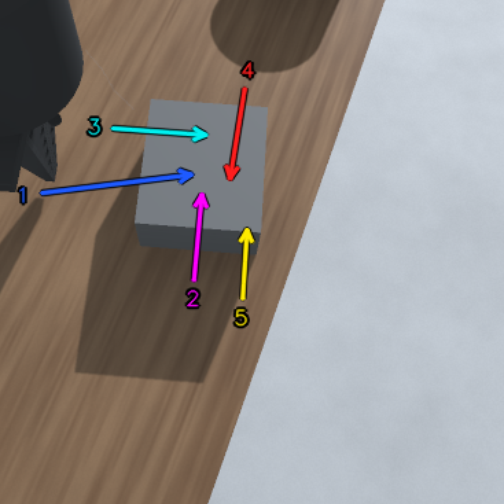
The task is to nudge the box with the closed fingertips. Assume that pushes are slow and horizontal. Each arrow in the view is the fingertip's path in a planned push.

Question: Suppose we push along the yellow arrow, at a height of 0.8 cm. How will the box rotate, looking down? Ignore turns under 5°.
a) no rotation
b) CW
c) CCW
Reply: c

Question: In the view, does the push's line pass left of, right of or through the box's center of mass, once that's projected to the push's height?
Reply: Right of it

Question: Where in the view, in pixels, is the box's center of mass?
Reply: [203, 177]

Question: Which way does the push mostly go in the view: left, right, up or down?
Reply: up
